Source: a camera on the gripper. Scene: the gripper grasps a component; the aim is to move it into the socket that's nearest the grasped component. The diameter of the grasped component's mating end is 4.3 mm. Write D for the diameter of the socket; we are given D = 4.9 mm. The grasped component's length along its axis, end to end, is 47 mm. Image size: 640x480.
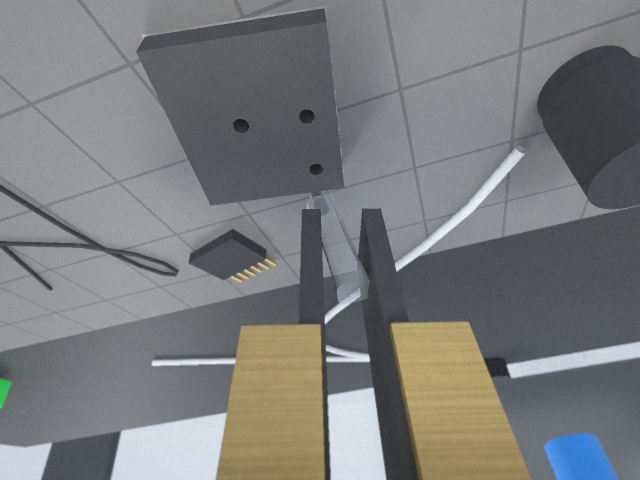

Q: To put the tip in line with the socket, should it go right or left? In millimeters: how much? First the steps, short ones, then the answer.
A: Tip at [316, 194], socket at [316, 169]
Gap along the axis ≈ 9.4 mm
Pushed straight in, it lands at [315, 177]
Its miss has a component of 1.5 px left
Scale that way ≈ 2.78 px/mm
Offset = 1.5 / 2.78 = 0.5 mm
Final answer: right, 0.5 mm

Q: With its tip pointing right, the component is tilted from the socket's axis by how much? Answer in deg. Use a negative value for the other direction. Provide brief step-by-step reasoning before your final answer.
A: Tip at [316, 194]
30 mm back along its center line: [338, 250]
If it were straight, that would be at [321, 263]
The difference has a component of 18.0 px right
At about 3.42 px/mm, that's 18.0 / 3.42 = 5.3 mm
Its rear end leans asin(5.3 / 30) = 10° that way, so its tip points left
Final answer: -10

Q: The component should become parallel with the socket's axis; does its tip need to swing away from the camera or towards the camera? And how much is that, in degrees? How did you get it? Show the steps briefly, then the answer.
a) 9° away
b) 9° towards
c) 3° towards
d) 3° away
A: Tip at [316, 194]
30 mm back along its center line: [338, 250]
If it were straight, that would be at [321, 263]
The difference has a component of 9.5 px towards the camera
At about 2.12 px/mm, that's 9.5 / 2.12 = 4.5 mm
Its rear end leans asin(4.5 / 30) = 9° that way, so its tip points away from the camera
Final answer: b

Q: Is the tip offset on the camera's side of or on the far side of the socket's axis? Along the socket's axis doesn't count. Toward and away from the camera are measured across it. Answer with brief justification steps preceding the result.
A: Tip at [316, 194], socket at [316, 169]
Gap along the axis ≈ 9.4 mm
Pushed straight in, it lands at [315, 177]
Its miss has a component of 7.5 px away from the camera
Scale that way ≈ 2.19 px/mm
Offset = 7.5 / 2.19 = 3.4 mm
Final answer: far side
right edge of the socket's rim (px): [323, 169]
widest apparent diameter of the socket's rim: 14 px
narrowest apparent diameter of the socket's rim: 11 px
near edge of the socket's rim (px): [315, 163]
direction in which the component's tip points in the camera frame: [-0.23, -0.63, 0.74]
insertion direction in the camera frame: [-0.06, -0.76, 0.64]
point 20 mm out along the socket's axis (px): [318, 208]
